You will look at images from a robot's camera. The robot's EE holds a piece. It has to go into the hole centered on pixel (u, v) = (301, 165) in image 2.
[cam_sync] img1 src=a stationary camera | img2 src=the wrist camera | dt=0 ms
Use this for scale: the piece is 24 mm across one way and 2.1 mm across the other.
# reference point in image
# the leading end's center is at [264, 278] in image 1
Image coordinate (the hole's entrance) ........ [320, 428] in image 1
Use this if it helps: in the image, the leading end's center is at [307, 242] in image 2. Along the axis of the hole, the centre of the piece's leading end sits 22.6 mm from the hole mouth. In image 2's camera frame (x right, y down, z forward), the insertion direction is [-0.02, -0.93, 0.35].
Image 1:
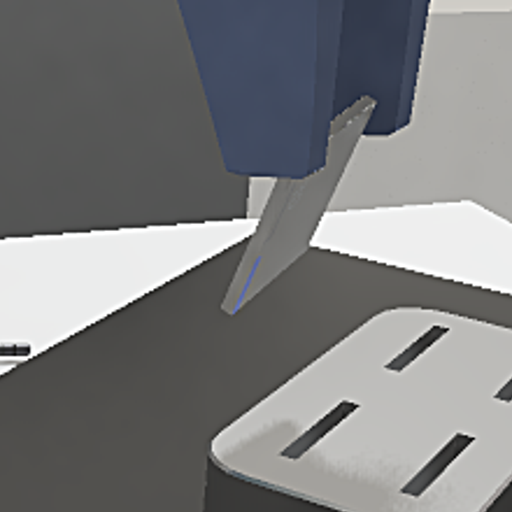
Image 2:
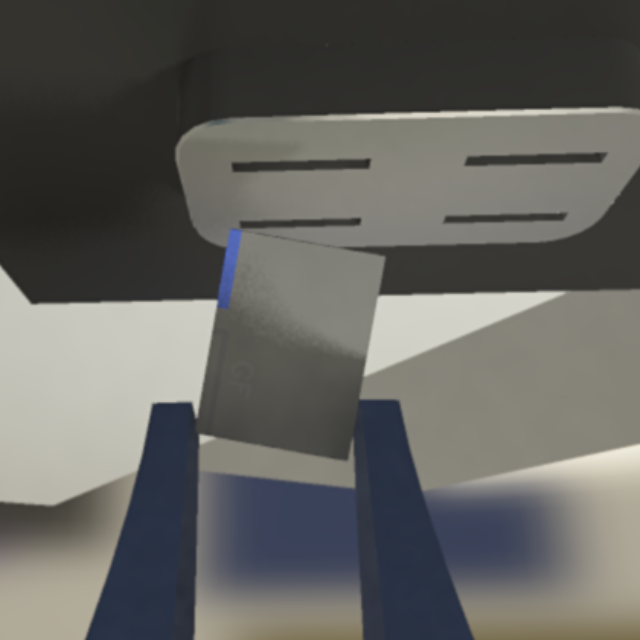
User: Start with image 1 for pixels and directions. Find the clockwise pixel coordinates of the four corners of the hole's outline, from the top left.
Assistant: [278, 454], [343, 400], [360, 405], [295, 460]
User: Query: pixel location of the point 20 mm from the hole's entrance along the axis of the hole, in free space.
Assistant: [333, 313]
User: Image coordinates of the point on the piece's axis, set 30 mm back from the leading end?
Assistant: [329, 136]
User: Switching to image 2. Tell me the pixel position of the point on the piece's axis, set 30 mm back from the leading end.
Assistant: [273, 434]
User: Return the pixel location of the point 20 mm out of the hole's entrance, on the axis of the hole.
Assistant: [304, 264]
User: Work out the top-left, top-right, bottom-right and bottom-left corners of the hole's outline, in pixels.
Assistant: [231, 162], [371, 158], [369, 168], [232, 172]
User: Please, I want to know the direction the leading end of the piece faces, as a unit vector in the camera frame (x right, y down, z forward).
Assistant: [0.18, -0.98, -0.03]
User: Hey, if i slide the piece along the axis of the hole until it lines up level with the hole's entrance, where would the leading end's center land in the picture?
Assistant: [303, 121]
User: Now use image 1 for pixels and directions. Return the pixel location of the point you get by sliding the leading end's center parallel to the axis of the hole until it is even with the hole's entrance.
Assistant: [252, 407]
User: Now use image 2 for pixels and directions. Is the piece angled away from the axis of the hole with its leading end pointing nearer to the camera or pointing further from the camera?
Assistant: Nearer
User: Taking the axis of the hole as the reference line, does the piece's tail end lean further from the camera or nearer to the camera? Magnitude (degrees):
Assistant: Further, 22 deg
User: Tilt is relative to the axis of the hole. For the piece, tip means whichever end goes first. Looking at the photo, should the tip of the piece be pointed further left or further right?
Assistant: It should be pointed further left.
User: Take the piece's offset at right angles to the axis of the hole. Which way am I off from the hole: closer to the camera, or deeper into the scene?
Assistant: Closer to the camera.
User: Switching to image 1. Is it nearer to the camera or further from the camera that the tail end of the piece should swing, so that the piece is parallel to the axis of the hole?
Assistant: Further
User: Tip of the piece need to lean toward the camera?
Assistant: Yes
